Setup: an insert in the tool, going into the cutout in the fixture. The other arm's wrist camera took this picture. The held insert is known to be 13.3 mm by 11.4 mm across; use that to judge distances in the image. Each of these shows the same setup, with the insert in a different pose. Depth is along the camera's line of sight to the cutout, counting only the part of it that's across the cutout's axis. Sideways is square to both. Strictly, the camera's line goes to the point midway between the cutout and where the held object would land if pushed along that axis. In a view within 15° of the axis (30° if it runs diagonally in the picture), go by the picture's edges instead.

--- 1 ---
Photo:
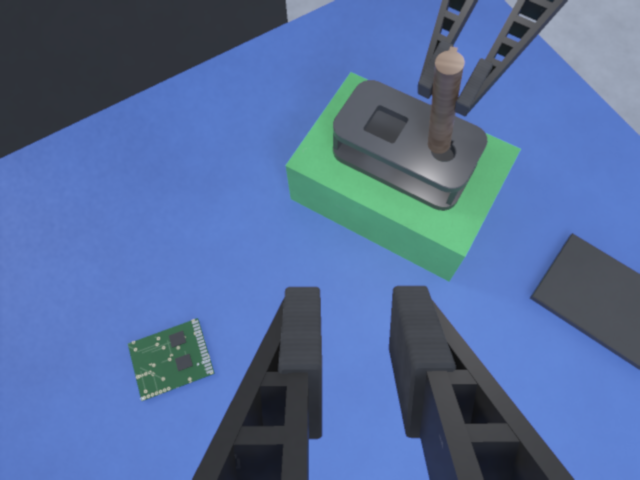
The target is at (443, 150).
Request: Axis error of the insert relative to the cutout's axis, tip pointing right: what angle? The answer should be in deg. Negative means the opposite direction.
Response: 5
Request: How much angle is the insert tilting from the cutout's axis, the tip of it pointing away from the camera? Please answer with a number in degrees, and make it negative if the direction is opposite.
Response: 6
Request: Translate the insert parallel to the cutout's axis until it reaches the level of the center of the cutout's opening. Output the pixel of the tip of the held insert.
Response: (438, 144)
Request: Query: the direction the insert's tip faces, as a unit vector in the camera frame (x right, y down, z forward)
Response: [0.14, 0.32, 0.94]

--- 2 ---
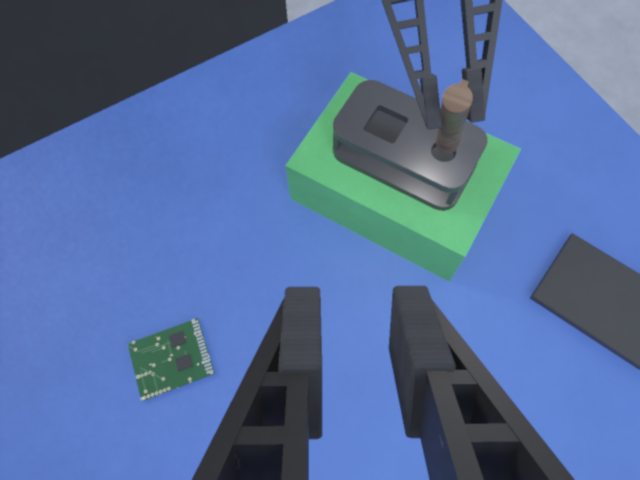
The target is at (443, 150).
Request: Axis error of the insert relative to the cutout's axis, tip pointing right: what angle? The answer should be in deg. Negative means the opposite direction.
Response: 2
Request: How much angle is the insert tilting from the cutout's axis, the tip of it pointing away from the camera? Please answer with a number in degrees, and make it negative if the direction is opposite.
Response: 20
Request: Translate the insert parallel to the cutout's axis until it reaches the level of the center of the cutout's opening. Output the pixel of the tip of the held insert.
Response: (445, 147)
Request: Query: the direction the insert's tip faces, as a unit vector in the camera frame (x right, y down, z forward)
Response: [0.17, 0.08, 0.98]

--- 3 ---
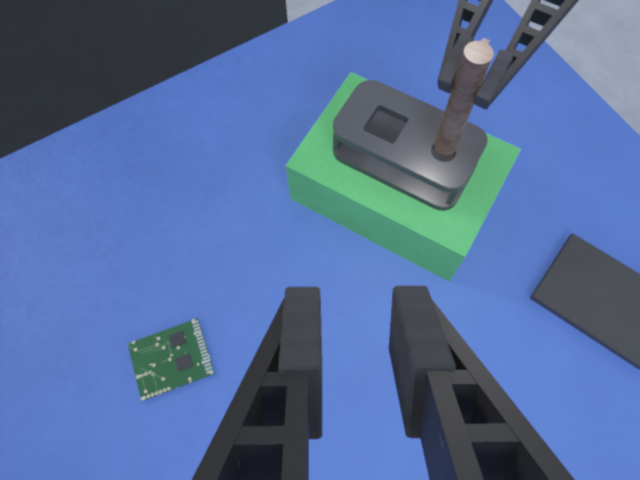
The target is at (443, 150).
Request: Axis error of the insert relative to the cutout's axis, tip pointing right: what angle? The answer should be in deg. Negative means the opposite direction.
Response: 0
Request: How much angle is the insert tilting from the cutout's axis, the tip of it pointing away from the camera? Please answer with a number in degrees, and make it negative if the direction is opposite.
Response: 0
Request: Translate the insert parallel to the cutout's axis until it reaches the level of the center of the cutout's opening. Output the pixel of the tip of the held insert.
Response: (443, 150)
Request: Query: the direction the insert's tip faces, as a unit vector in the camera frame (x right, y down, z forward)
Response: [0.02, 0.39, 0.92]

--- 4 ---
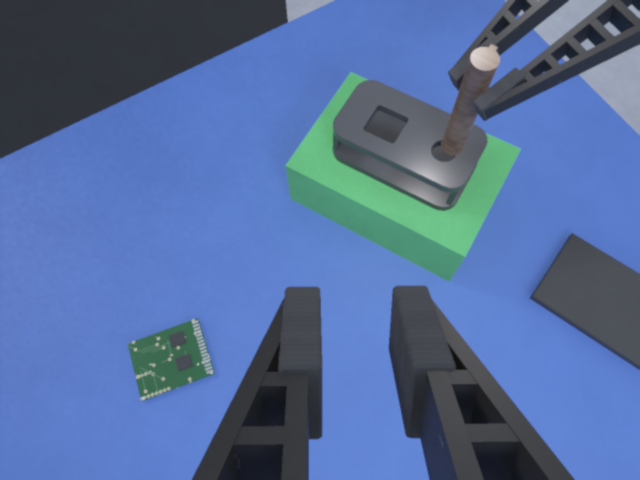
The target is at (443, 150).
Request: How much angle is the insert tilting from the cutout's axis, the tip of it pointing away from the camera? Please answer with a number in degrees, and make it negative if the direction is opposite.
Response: 2
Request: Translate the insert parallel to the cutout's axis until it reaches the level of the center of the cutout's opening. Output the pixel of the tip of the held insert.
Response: (450, 149)
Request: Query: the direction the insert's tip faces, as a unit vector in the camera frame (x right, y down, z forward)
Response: [0.03, 0.35, 0.94]

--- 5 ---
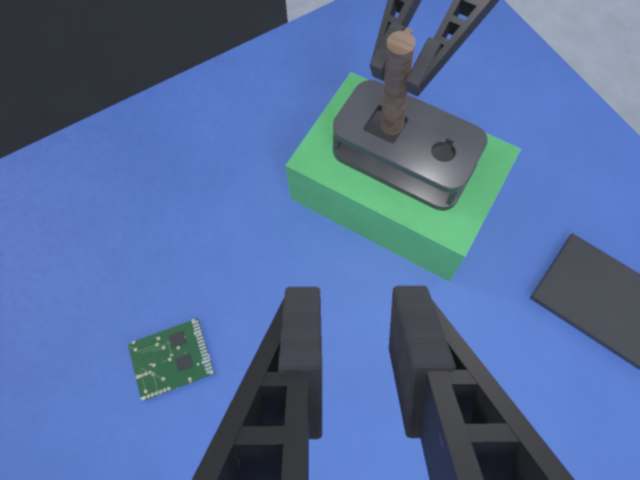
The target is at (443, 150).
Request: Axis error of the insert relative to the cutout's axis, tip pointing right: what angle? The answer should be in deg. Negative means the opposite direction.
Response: 1
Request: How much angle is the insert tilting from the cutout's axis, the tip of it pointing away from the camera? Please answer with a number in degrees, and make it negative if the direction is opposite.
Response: 6
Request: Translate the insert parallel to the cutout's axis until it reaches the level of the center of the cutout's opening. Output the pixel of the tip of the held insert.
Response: (391, 127)
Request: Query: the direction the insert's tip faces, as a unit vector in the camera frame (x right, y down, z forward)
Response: [0.07, 0.30, 0.95]

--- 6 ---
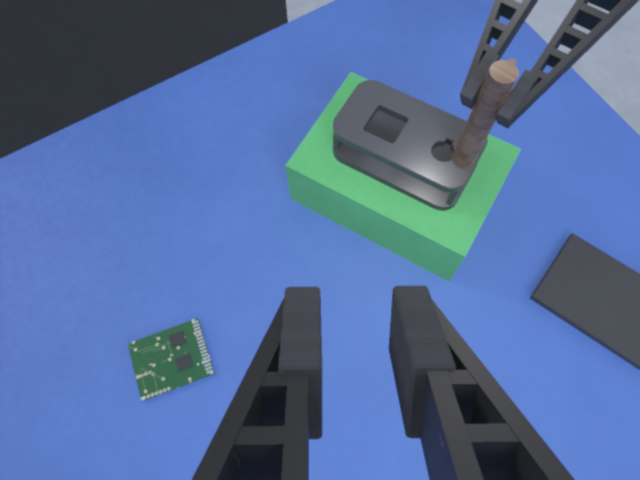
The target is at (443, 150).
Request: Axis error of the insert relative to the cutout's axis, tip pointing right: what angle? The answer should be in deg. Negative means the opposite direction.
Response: -1
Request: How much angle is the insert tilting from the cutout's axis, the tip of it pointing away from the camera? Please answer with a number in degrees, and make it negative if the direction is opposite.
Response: 0
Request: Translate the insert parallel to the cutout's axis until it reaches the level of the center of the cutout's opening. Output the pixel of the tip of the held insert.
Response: (462, 160)
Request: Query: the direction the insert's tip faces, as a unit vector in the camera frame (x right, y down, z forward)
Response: [0.00, 0.38, 0.93]

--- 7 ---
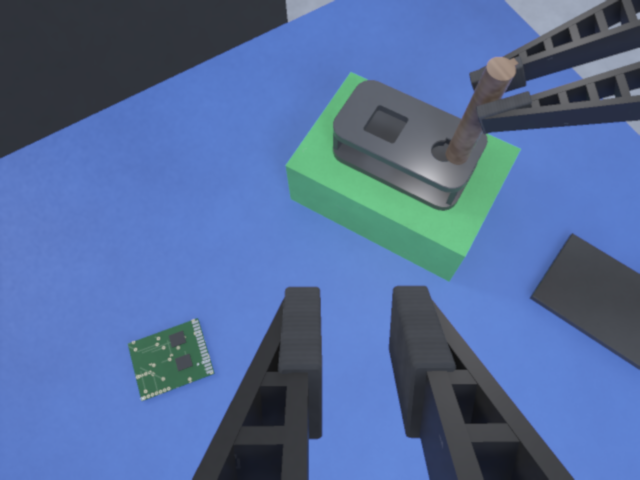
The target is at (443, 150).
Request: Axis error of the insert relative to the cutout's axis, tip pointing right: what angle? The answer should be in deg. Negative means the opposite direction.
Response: -3
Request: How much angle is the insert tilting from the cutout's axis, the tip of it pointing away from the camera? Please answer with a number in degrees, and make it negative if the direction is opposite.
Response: 0
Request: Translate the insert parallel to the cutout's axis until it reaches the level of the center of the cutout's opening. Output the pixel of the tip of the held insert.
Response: (455, 157)
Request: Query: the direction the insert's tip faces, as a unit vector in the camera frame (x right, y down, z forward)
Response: [-0.03, 0.37, 0.93]

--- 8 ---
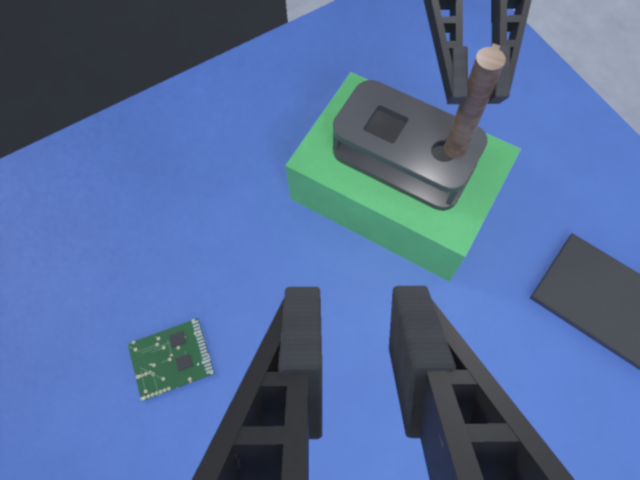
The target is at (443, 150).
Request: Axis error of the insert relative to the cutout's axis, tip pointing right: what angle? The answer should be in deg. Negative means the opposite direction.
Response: 0
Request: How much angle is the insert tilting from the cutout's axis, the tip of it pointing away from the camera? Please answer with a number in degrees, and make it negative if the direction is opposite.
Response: 0
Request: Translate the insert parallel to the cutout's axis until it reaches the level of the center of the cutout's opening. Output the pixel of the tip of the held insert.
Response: (454, 152)
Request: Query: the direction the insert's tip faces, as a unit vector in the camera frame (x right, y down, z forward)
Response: [0.02, 0.39, 0.92]
